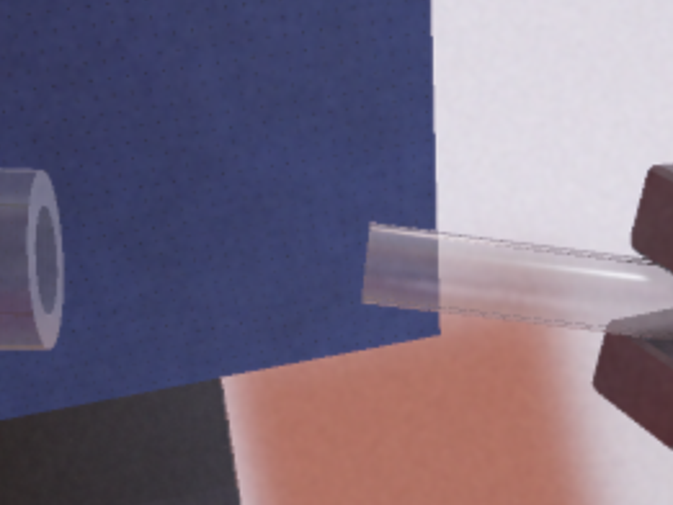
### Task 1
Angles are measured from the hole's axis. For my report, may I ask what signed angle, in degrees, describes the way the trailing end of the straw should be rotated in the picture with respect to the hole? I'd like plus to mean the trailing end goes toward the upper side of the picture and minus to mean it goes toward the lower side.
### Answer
+6°

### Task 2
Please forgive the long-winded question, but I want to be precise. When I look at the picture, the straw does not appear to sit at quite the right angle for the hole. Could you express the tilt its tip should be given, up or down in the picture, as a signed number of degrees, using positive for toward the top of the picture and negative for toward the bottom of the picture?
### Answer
-6°

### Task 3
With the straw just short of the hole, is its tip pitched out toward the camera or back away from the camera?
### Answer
Back away from the camera

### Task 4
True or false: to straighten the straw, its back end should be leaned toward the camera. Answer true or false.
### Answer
false

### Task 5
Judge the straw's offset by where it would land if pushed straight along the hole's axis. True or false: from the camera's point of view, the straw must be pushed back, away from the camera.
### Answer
False

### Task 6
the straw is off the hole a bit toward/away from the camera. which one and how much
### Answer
away, 6 mm
